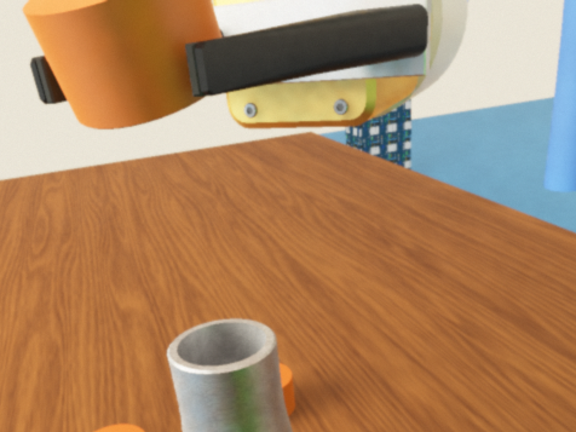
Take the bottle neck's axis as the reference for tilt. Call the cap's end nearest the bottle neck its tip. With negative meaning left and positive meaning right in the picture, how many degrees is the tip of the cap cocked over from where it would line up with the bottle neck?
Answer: 11°
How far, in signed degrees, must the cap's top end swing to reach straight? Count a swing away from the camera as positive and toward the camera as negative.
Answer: +14°
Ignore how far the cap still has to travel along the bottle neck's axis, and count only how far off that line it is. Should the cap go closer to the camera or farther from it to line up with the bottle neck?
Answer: Farther
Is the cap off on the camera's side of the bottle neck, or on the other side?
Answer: the camera's side
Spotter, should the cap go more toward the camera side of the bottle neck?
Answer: No
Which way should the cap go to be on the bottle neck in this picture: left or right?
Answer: right
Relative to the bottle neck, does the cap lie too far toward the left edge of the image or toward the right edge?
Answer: It lies too far toward the left edge.
